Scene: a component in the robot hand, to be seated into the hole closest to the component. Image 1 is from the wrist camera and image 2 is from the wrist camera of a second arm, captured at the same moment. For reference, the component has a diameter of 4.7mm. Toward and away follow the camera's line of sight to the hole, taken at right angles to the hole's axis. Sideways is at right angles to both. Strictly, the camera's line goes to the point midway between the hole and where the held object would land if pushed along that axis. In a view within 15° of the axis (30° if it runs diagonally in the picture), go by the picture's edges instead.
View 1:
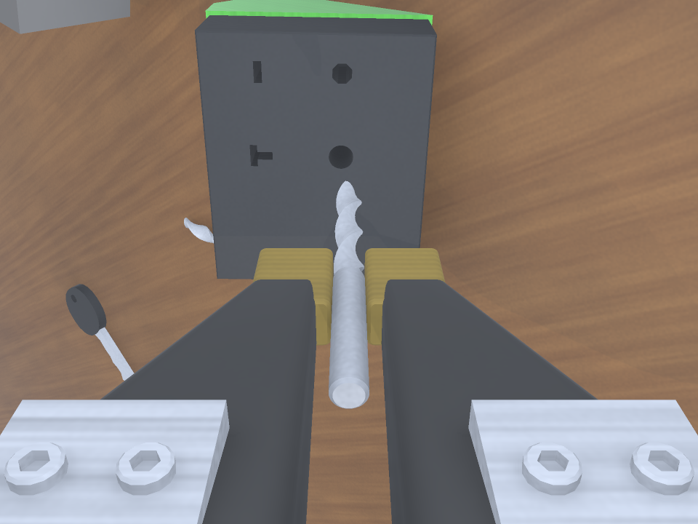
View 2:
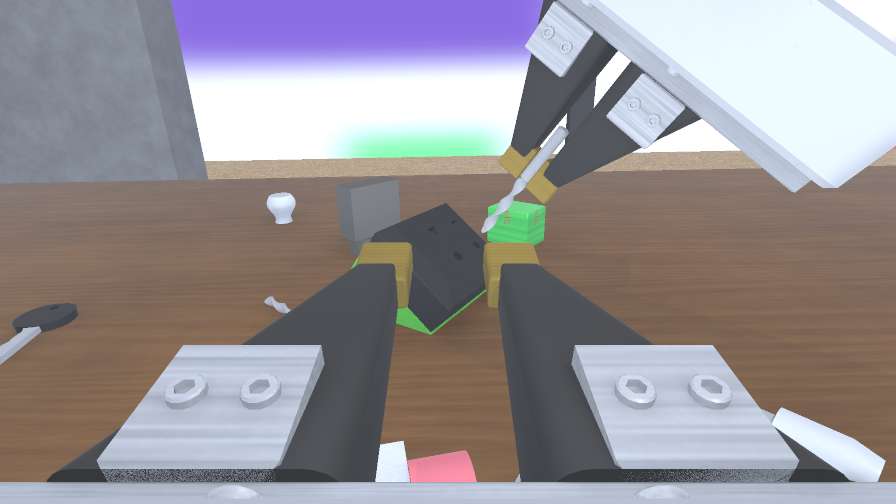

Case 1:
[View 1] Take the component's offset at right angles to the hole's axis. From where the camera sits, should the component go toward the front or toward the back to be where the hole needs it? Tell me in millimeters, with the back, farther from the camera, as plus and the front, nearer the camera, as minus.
+0.6 mm
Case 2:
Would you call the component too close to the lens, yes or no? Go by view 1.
Yes
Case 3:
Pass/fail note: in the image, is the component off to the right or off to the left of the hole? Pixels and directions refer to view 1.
Off to the right
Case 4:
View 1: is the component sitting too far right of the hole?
yes
